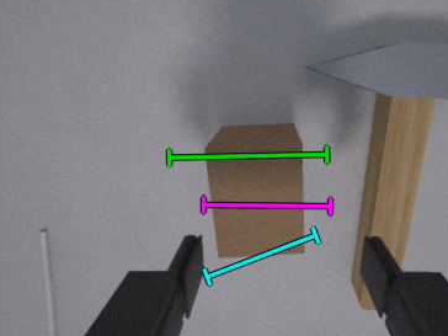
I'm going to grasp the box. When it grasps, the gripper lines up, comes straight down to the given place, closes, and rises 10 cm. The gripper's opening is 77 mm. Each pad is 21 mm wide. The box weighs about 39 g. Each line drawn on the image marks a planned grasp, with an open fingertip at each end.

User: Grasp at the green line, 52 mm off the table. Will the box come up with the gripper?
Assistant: No.
